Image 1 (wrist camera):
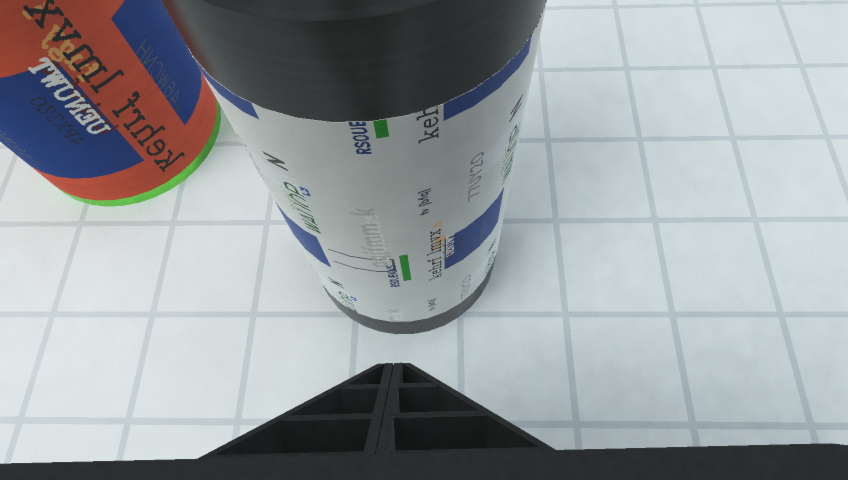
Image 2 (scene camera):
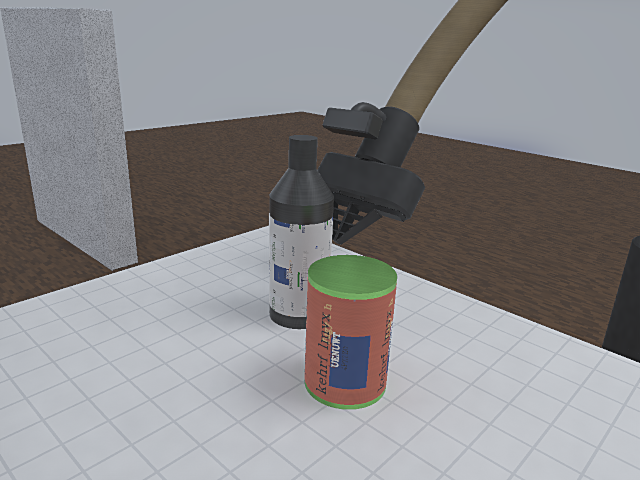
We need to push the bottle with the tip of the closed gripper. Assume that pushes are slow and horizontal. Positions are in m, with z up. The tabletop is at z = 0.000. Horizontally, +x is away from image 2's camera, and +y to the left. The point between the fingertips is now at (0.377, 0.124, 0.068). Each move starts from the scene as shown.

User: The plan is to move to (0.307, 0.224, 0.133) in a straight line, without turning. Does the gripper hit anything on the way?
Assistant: Yes.

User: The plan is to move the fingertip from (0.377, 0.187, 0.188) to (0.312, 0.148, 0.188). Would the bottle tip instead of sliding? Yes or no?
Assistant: Yes

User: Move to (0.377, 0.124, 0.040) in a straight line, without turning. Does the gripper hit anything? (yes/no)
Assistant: no

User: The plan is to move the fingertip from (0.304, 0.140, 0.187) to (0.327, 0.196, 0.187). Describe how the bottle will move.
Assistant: It starts to tip over.
